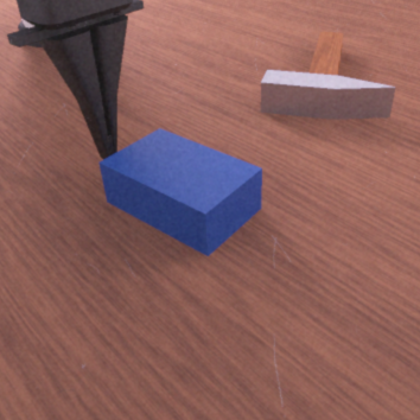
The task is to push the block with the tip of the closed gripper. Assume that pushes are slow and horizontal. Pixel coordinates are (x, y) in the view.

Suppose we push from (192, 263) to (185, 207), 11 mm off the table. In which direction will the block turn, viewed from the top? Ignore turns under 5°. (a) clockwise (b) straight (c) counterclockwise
c
